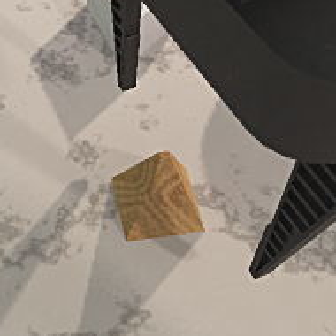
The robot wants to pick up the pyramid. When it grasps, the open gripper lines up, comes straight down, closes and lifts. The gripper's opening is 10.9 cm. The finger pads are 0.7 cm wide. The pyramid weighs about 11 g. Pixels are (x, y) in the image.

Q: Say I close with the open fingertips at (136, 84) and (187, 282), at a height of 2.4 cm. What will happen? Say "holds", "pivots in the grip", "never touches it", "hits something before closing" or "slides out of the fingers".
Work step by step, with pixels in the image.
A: Way in: clear.
The fingers overlap it by 1.1 cm from their tips.
Width at the pads: 1.3 cm
Once gripped, the pads press on it about 25° from head-on.
Weight: about 11 g
Center of mass: (159, 191), 0.2 cm horizontally from the middle of where it's gripped
The pads can hold that.
Answer: holds
